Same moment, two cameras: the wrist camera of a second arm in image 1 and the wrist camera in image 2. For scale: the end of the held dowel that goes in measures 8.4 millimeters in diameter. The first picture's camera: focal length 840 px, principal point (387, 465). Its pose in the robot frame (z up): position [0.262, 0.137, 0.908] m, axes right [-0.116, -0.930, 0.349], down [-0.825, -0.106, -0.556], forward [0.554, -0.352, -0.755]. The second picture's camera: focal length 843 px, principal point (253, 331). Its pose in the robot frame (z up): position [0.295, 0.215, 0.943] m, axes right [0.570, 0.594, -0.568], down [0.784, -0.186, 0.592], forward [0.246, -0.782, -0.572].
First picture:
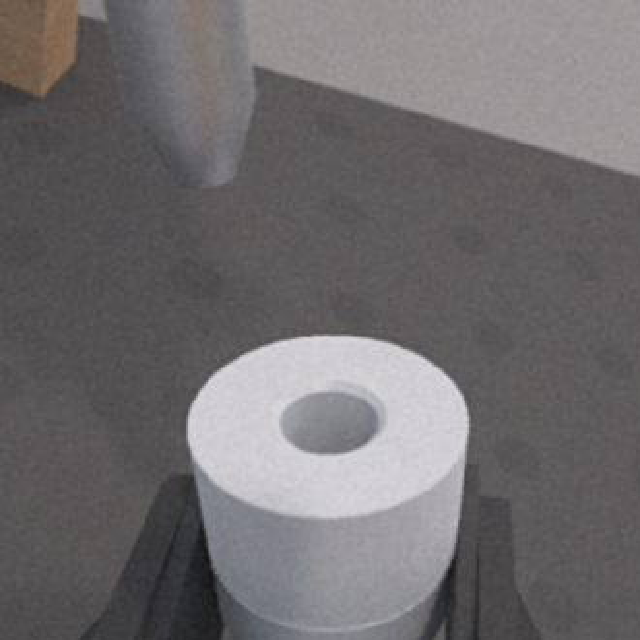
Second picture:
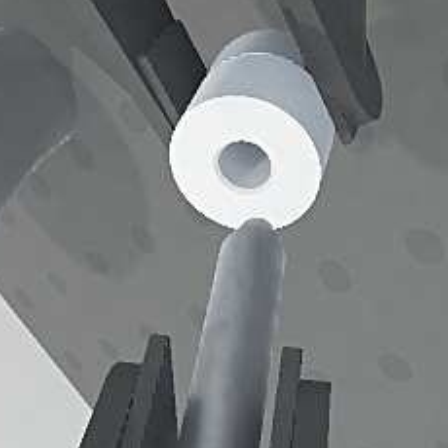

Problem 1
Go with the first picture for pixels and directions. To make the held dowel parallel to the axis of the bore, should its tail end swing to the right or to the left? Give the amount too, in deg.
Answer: 3° right
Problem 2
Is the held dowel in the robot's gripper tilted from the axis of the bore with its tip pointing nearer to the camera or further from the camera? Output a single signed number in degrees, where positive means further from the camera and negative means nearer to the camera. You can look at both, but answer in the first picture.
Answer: -7
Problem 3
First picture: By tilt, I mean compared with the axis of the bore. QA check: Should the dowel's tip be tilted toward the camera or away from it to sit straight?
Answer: The tip should be tilted 7° away from the camera.
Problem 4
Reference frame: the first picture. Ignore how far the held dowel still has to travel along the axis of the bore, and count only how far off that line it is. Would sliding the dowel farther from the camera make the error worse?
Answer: Yes
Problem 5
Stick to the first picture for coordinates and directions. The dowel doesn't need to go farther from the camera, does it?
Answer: No, it doesn't.
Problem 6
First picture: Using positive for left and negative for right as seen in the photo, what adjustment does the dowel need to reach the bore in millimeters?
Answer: -7.9 mm
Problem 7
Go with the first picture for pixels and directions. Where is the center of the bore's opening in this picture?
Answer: (329, 415)
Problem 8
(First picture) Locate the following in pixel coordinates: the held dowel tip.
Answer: (204, 178)
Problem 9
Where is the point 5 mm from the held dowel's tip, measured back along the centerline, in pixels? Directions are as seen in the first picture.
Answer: (191, 101)
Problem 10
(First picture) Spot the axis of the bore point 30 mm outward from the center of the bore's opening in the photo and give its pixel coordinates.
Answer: (316, 39)
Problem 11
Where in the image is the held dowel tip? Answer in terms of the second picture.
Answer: (257, 229)
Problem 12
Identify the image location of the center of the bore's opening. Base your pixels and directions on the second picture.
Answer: (244, 167)
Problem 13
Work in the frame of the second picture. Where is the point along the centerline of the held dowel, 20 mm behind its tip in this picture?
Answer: (237, 339)
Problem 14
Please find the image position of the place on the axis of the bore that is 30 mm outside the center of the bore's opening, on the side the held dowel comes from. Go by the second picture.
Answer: (189, 290)
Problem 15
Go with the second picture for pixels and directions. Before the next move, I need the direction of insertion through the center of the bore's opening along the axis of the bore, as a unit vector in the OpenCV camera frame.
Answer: [0.23, -0.67, 0.71]
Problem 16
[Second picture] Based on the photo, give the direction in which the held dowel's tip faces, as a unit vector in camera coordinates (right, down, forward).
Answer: [0.12, -0.72, 0.69]
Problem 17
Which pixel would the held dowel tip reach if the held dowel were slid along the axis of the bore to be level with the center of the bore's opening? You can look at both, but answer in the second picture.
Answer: (288, 149)
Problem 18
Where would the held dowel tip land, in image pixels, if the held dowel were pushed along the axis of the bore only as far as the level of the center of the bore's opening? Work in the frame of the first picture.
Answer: (235, 412)
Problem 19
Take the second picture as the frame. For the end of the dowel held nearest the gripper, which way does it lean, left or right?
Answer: right
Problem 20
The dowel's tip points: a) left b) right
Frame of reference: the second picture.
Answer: a
